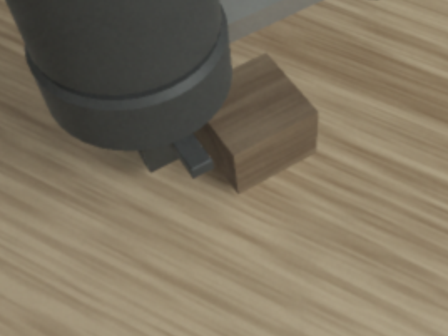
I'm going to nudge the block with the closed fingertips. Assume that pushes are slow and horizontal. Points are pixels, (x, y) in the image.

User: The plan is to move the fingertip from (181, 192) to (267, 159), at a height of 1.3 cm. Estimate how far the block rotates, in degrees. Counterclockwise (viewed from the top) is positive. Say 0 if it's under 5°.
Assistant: 32

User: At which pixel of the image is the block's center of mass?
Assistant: (252, 123)

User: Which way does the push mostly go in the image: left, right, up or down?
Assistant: right
